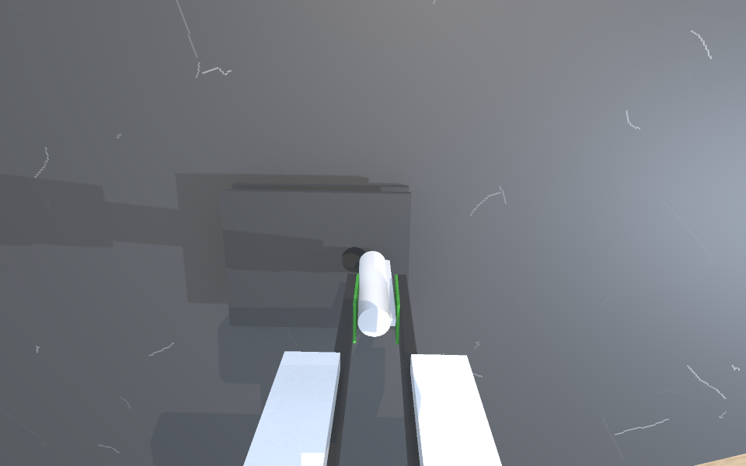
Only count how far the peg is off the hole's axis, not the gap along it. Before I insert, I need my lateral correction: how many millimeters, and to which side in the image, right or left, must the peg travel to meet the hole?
7.6 mm, left
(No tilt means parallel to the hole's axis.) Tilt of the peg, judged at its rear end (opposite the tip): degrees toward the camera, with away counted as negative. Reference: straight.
-6°
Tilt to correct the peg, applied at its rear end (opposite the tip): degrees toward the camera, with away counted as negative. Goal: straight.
6°
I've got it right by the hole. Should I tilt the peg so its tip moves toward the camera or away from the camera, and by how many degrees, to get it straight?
Tip away from the camera, 6°
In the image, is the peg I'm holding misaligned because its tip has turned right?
No
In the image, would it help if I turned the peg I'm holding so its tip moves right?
Yes
